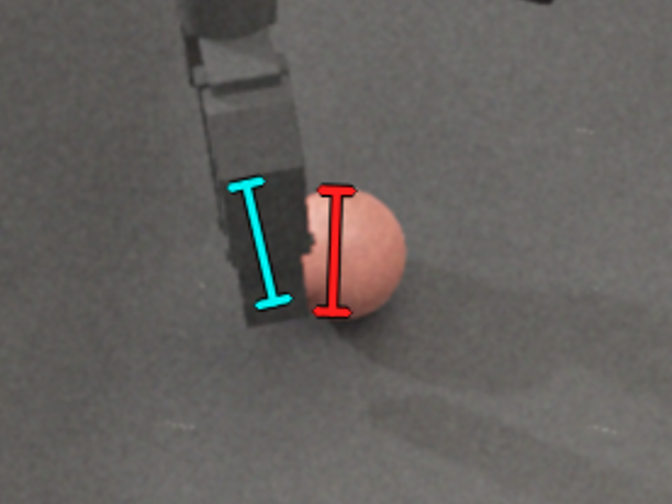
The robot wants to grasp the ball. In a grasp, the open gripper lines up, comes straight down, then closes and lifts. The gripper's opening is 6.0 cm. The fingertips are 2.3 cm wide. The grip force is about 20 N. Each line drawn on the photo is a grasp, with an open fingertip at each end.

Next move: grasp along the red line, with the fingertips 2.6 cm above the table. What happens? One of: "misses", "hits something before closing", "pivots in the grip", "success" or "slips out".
success
